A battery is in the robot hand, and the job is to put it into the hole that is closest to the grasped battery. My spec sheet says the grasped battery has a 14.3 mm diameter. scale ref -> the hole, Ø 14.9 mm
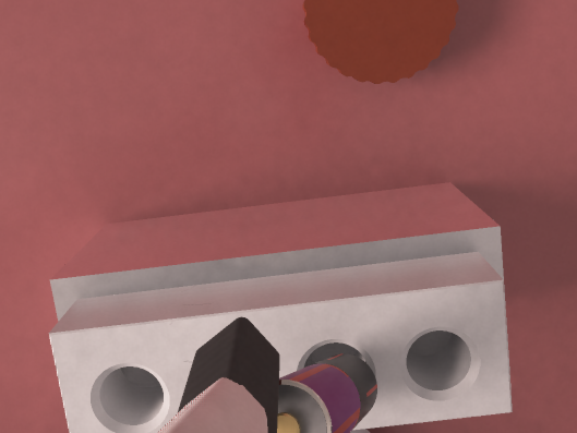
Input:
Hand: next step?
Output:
Tilt the battery's tail end 12° to the right and 23° away from the viewer, pivoting on its tip. Move the battery 2 mm to the left. Then slide it straight in.

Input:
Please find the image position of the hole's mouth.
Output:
(336, 376)

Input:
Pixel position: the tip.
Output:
(345, 387)

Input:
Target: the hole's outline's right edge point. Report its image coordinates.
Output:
(368, 371)

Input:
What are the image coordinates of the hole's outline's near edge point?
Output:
(331, 346)

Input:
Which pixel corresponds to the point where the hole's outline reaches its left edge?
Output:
(303, 380)

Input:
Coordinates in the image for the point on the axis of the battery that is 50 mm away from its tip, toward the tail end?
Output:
(284, 429)

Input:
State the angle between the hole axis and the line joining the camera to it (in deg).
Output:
28°

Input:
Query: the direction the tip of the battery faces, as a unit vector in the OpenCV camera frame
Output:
[0.26, 0.18, 0.95]

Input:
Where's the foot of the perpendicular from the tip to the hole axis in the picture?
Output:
(337, 387)

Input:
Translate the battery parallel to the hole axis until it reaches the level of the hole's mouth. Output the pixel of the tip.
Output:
(343, 376)
